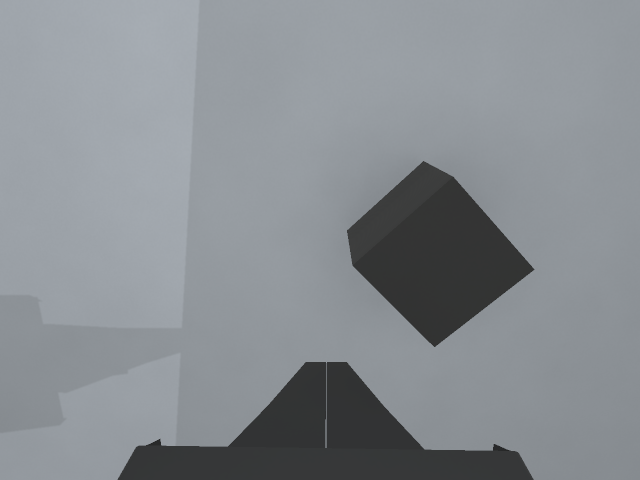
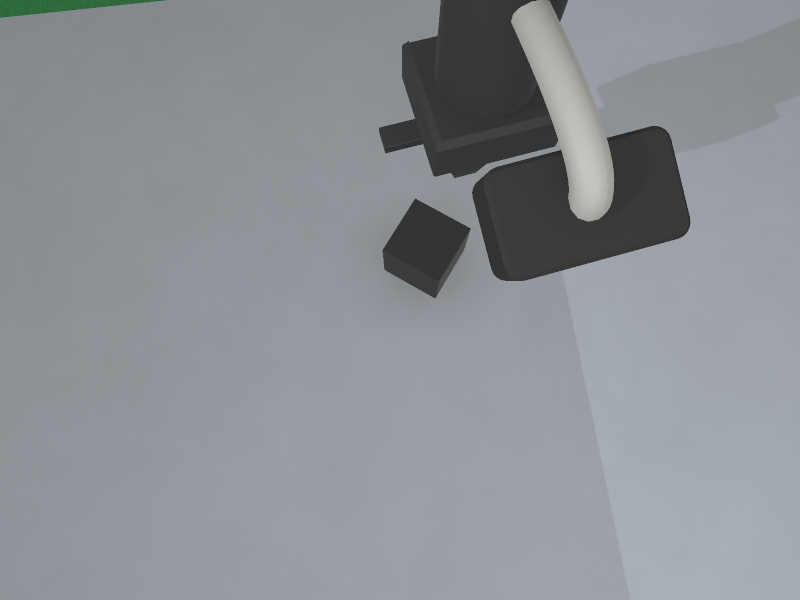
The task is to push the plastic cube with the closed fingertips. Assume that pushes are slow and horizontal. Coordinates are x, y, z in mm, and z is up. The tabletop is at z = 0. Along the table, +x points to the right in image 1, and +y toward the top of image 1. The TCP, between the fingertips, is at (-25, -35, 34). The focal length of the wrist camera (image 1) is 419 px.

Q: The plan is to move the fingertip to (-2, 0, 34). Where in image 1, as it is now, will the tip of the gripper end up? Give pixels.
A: (400, 271)

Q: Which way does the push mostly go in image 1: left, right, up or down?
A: up

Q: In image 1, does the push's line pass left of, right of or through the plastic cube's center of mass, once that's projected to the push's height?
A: Left of it

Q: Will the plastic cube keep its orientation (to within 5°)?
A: No
